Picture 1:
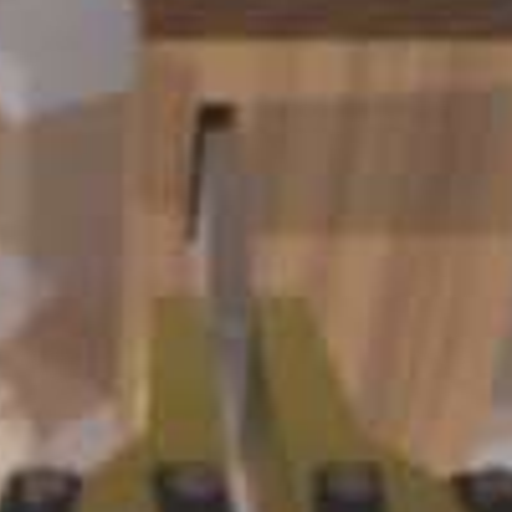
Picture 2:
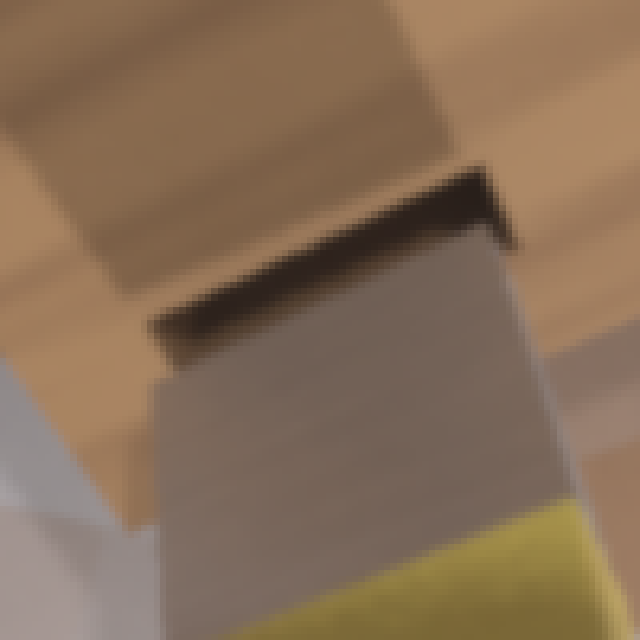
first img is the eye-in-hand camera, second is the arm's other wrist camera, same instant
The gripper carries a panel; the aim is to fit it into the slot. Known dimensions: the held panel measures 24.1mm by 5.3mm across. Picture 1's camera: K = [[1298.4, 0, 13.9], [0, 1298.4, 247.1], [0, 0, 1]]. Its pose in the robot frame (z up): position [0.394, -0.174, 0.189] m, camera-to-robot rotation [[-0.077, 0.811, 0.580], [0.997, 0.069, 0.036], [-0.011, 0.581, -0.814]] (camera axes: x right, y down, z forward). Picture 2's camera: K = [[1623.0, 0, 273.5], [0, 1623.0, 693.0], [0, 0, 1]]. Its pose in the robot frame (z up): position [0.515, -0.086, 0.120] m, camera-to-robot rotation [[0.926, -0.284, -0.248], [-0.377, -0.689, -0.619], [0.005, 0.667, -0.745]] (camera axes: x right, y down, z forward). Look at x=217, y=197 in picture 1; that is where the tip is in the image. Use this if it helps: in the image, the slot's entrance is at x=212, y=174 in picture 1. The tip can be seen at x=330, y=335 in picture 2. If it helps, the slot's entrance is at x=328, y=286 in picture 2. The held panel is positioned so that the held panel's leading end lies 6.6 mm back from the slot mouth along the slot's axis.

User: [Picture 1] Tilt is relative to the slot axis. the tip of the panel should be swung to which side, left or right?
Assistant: left

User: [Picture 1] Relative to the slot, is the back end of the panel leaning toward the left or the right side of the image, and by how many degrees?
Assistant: Toward the left side, 6 degrees

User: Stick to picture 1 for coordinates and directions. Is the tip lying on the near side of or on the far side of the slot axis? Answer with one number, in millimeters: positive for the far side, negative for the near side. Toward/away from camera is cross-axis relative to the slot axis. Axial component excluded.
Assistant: -0.1
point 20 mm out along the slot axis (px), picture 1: x=228, y=249
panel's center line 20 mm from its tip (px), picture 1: x=219, y=280
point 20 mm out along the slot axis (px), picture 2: x=338, y=448
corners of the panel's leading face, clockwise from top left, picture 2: x=149, y=383, x=485, y=221, x=515, y=286, x=188, y=439
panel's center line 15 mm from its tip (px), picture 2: x=356, y=478
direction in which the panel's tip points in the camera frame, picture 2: [-0.08, -0.72, 0.69]
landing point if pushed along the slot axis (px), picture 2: x=327, y=287
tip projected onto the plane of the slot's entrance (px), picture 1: x=212, y=174
